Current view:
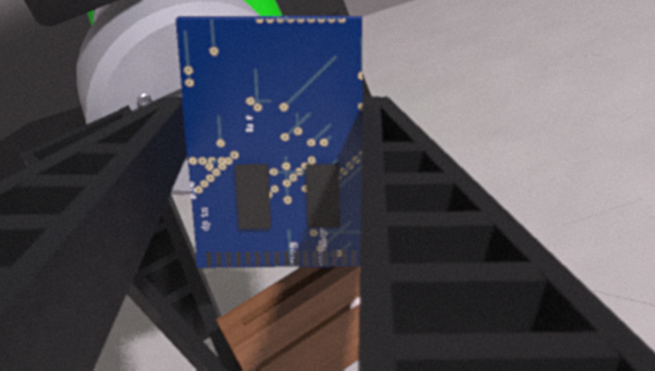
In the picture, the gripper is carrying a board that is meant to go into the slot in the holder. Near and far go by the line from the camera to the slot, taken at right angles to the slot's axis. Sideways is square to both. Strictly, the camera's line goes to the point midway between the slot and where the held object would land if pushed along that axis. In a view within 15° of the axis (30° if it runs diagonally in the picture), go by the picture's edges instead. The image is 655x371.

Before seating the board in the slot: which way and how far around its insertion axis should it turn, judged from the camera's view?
counterclockwise 29°

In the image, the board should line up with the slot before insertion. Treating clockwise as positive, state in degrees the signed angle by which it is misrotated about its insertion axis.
+29°

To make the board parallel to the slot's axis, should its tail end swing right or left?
Left

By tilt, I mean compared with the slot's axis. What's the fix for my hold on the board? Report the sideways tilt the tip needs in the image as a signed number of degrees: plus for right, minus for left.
18°

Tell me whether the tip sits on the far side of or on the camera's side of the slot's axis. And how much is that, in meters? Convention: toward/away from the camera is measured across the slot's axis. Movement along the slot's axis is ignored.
Camera's side, 0.0014 m

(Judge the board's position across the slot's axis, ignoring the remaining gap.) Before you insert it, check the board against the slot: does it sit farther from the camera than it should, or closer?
Closer

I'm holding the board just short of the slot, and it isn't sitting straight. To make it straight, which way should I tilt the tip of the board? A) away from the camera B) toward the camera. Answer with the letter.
A

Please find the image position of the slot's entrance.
[315, 275]

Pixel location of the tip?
[281, 265]

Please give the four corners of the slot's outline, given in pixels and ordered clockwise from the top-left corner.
[239, 319], [379, 229], [385, 235], [244, 326]

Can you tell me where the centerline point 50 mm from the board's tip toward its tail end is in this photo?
[270, 37]

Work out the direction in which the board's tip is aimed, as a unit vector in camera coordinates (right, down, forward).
[-0.01, 0.95, 0.31]

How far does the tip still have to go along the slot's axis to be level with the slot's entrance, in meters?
0.0076 m

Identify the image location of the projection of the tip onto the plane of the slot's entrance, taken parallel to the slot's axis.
[292, 291]

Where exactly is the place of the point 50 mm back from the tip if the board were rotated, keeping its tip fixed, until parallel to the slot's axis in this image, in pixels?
[189, 59]

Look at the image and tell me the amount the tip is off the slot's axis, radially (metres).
0.0059 m
